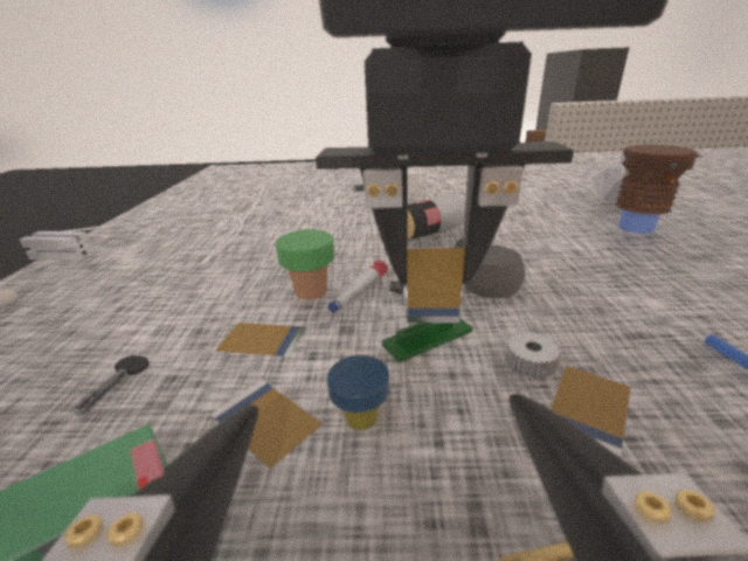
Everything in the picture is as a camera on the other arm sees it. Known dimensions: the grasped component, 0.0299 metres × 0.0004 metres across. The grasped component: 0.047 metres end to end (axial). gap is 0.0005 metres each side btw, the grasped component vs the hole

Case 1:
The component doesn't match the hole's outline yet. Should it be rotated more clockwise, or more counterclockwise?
It should be rotated more counterclockwise.
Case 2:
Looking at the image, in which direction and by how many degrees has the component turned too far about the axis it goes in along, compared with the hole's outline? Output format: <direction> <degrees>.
clockwise 34
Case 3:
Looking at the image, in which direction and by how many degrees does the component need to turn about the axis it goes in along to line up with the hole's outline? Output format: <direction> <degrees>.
counterclockwise 34
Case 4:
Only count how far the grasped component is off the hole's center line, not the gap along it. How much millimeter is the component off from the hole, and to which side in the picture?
5 mm to the right
